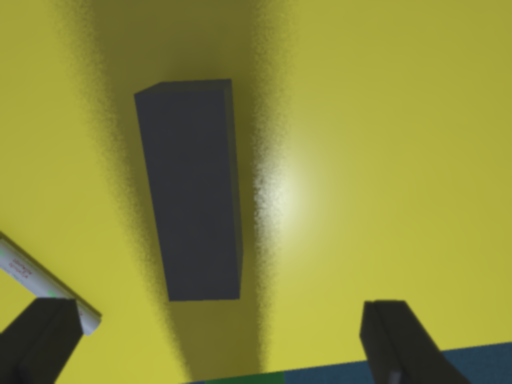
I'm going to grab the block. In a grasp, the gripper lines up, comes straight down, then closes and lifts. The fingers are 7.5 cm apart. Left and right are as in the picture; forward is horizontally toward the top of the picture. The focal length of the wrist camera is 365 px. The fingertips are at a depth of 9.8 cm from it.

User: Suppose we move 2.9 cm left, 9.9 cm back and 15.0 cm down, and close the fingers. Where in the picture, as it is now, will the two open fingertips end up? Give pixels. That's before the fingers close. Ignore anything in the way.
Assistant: (156, 279) and (255, 279)

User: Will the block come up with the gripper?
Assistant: No
